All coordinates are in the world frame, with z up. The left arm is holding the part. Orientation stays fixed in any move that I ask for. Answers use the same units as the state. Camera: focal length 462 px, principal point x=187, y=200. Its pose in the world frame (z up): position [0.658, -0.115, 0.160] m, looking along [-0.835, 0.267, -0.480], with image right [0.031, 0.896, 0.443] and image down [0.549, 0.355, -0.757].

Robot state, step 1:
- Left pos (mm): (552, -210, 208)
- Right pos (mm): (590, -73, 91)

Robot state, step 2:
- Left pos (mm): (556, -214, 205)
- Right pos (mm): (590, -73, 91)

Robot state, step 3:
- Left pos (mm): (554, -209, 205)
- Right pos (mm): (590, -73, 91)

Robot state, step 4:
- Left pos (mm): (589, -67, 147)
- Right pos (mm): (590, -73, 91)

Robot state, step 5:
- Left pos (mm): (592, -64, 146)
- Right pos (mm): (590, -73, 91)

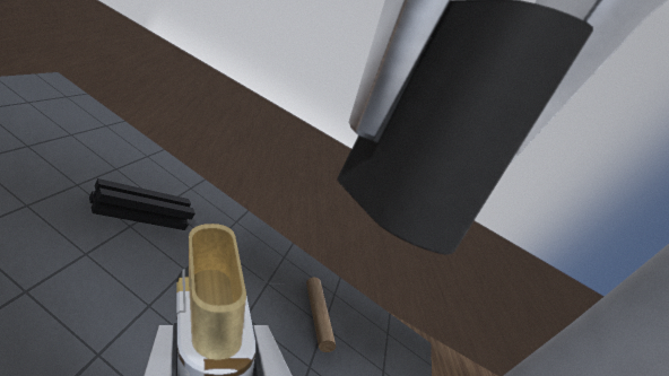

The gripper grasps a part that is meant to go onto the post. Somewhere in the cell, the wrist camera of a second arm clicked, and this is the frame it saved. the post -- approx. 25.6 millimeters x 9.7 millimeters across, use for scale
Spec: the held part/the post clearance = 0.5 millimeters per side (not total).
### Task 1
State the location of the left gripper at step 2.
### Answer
(556, -214, 205)
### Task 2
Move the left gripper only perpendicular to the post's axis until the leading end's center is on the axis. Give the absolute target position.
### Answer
(587, -89, 133)
